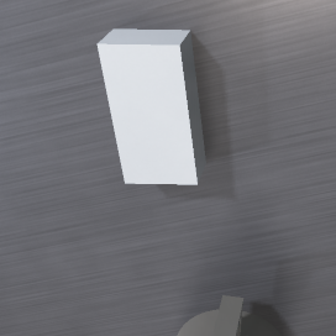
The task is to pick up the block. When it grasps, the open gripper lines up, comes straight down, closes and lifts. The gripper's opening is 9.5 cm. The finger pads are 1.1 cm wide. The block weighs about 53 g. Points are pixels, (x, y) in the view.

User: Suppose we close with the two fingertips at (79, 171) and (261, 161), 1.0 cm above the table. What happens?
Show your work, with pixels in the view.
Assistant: Way in: clear.
The fingers overlap it by 1.3 cm from their tips.
Width at the pads: 3.6 cm
Once gripped, the pads press on it head-on.
Weight: about 53 g
Center of mass: (156, 109), 3.3 cm horizontally from the middle of where it's gripped
The pads can hold that.
Answer: It's held firmly, and lifts cleanly.
